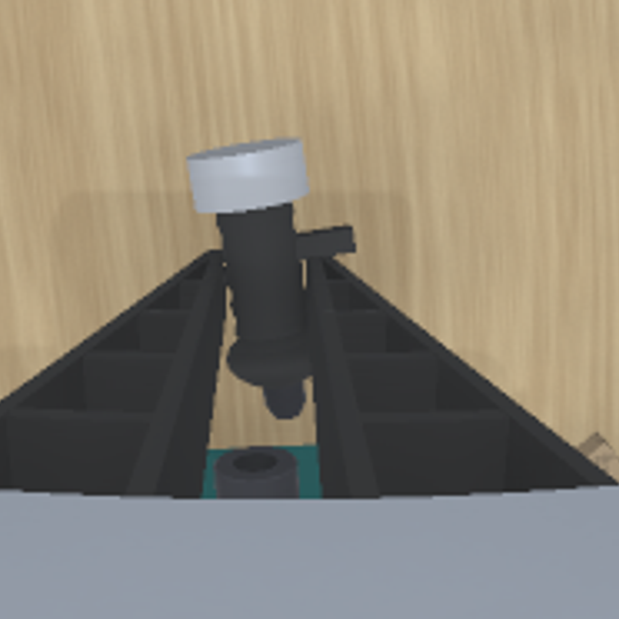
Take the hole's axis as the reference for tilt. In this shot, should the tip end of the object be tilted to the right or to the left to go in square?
It should be tilted to the left.

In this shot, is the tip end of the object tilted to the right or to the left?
It's tilted to the right.

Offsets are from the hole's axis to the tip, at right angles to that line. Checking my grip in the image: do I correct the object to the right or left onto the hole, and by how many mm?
Left, 7 mm

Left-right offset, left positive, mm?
-7 mm

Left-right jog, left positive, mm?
7 mm

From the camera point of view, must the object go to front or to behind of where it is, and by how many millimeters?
To front, 6 mm
